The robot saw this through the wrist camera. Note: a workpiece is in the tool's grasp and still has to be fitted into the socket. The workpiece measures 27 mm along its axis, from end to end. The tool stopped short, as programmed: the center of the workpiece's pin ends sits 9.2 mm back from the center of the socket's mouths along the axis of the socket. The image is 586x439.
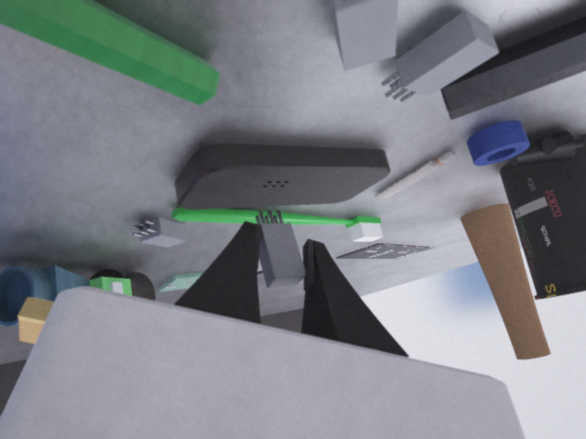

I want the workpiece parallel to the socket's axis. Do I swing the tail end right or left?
left
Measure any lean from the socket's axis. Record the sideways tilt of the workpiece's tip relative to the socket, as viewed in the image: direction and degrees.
Left, 3°
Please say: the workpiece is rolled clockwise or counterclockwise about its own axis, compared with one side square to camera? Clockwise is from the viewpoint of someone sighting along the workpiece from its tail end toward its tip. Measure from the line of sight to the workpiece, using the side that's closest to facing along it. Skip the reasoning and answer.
clockwise
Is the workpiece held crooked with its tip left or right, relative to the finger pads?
left
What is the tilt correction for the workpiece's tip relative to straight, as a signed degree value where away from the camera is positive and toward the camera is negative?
-13°
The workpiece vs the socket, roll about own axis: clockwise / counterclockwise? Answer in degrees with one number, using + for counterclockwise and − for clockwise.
3
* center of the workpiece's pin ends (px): (267, 213)
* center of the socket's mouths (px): (275, 184)
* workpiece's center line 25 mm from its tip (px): (285, 276)
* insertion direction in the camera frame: [-0.22, -0.94, 0.25]
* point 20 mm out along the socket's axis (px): (287, 237)
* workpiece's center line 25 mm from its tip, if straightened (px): (282, 281)
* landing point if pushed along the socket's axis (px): (262, 189)
